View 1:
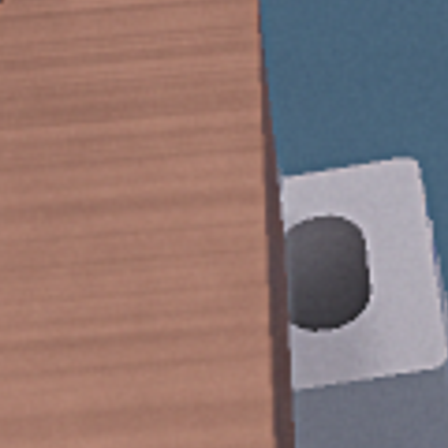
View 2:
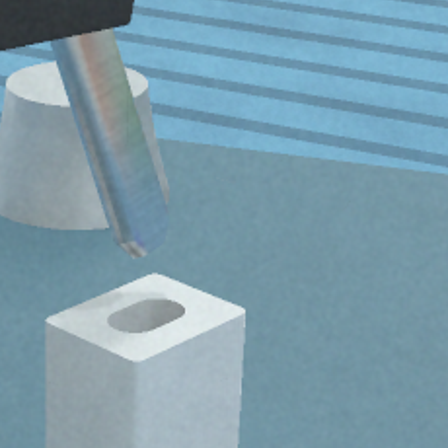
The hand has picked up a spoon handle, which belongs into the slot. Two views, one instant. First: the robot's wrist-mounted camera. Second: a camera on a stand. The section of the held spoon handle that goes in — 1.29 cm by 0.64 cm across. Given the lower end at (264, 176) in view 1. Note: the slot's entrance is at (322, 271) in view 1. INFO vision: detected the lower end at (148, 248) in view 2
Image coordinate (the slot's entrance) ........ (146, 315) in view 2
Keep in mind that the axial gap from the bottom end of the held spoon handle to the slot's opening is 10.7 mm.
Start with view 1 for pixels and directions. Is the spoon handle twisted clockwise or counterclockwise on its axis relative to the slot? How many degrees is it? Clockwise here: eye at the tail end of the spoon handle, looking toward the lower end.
3.3 degrees counterclockwise
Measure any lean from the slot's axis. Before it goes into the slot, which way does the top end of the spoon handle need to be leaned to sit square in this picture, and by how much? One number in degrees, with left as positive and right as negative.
-17.0°
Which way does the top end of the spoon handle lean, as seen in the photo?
Left
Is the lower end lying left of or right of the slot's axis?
left
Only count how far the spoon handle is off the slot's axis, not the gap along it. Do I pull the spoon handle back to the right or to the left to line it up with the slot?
right
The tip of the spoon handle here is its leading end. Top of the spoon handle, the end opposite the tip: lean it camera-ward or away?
Away
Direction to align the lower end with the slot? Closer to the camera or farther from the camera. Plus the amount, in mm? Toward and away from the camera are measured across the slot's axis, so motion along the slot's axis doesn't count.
4.7 mm closer
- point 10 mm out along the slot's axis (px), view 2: (147, 265)
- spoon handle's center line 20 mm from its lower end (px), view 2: (116, 146)
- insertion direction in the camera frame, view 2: [0.00, 0.89, 0.45]
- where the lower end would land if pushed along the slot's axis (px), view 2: (146, 301)
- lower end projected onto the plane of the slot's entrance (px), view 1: (284, 248)
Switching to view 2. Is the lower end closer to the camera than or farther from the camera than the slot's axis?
farther
